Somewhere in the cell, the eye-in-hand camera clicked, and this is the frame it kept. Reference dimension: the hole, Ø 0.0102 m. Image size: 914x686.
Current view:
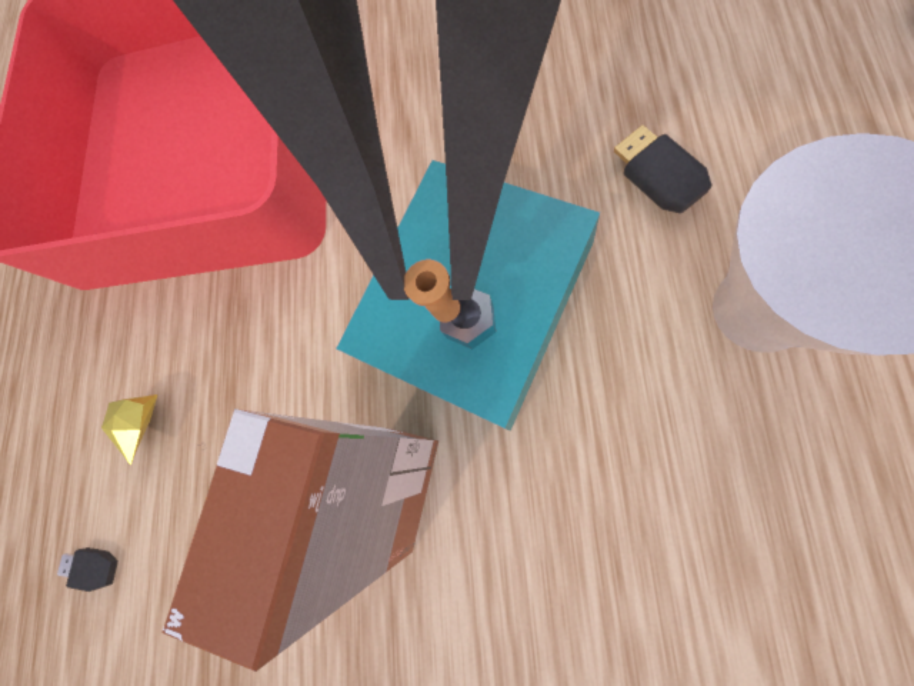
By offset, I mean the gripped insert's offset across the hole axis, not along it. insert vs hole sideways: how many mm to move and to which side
4.9 mm, right

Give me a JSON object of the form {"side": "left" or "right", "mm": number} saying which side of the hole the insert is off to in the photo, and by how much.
{"side": "left", "mm": 4.9}
